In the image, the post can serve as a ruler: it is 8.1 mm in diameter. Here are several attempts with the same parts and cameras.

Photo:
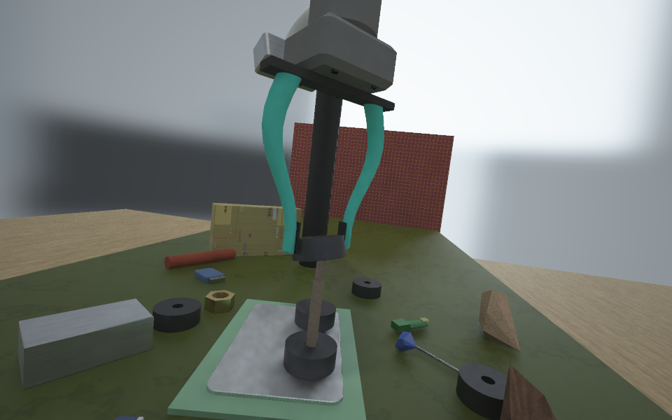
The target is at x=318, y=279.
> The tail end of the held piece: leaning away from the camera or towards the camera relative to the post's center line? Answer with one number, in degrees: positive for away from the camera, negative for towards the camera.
+8
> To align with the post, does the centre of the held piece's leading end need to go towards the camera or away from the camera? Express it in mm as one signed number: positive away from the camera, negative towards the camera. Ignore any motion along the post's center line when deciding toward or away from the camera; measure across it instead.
-2
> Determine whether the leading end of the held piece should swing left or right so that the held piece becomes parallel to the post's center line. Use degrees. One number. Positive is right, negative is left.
-10

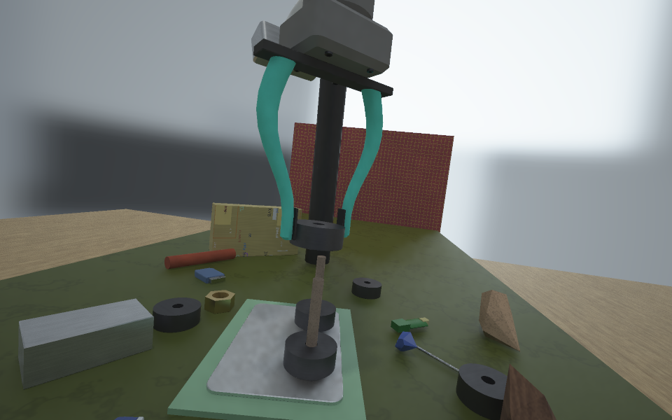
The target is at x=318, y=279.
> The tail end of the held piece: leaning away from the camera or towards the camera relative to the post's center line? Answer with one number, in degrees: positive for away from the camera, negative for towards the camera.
+1
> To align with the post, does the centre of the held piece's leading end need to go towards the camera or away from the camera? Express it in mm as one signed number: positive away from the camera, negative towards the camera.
-2
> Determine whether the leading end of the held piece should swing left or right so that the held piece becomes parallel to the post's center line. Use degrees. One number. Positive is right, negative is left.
+1

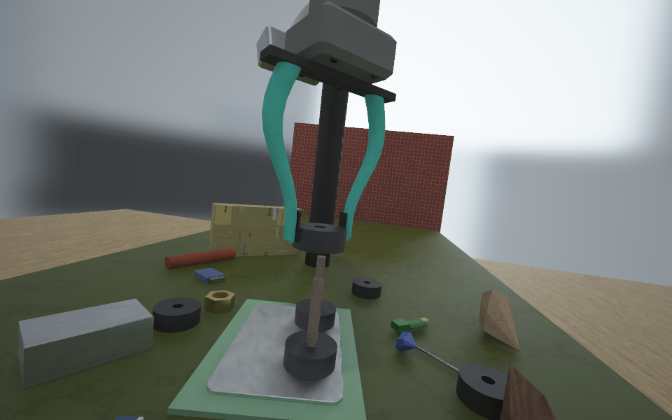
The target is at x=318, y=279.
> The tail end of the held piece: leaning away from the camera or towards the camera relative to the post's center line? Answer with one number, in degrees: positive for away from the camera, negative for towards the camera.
0
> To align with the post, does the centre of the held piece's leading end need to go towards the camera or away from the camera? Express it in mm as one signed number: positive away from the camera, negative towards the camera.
-4
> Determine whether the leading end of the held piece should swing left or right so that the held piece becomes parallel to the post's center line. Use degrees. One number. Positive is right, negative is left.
0

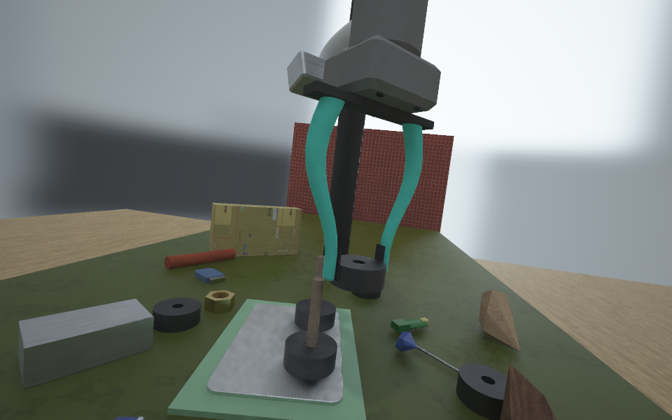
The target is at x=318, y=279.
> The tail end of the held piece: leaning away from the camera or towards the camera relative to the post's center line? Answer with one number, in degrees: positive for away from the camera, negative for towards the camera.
0
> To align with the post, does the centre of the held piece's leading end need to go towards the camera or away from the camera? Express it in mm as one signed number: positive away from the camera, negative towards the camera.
+4
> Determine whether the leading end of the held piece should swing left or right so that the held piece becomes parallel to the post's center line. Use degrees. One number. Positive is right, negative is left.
0

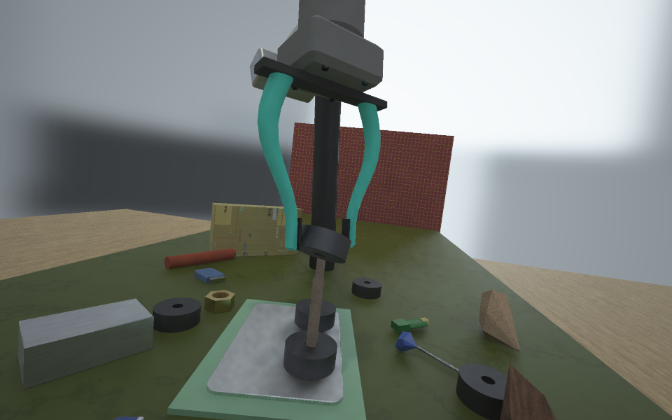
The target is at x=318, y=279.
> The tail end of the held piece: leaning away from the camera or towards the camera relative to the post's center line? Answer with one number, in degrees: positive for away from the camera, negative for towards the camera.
+23
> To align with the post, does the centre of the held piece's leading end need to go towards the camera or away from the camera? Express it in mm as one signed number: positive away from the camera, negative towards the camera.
+2
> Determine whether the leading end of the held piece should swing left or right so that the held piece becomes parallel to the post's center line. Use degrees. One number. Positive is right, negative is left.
+11

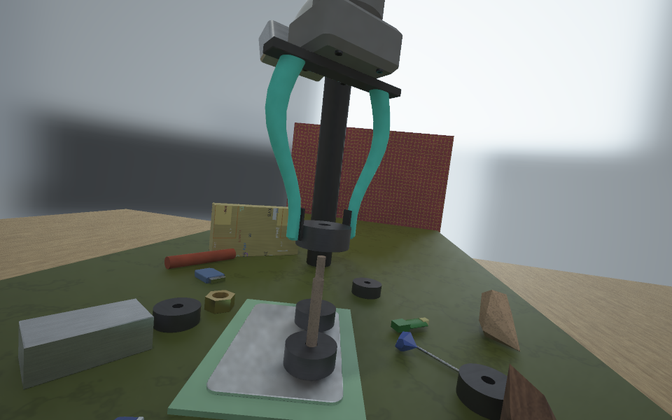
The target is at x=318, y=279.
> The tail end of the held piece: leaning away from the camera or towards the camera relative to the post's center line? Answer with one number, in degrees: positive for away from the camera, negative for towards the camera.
0
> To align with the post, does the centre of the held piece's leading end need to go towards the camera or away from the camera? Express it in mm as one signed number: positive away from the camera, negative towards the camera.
0
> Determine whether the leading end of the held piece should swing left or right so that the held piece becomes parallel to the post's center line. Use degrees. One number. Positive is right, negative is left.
0

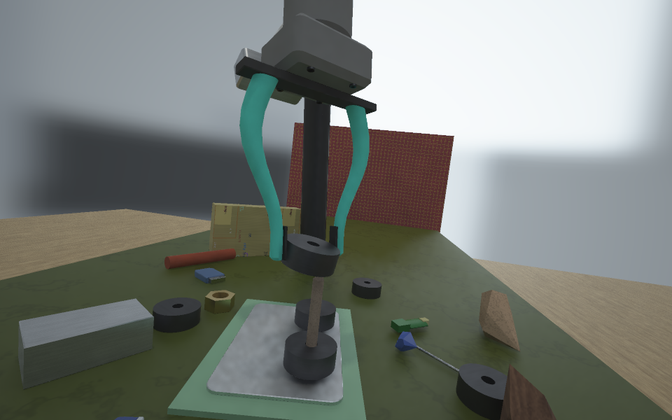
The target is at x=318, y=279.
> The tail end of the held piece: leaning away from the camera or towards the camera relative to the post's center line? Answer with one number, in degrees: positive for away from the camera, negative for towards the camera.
-3
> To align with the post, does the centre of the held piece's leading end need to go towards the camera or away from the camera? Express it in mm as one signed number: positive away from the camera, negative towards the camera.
+10
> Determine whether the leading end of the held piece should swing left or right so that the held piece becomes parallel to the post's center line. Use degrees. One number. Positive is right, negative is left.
+11

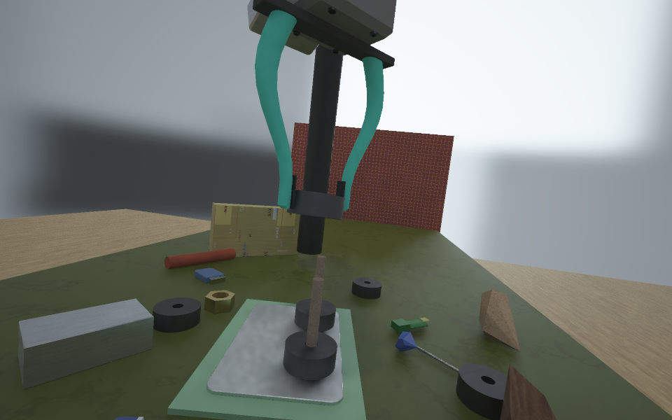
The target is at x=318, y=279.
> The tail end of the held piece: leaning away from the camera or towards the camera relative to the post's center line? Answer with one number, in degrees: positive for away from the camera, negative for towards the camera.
+7
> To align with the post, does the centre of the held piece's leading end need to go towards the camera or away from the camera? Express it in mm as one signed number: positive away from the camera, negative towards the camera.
+5
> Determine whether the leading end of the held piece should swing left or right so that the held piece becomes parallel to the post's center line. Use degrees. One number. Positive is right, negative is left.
+2
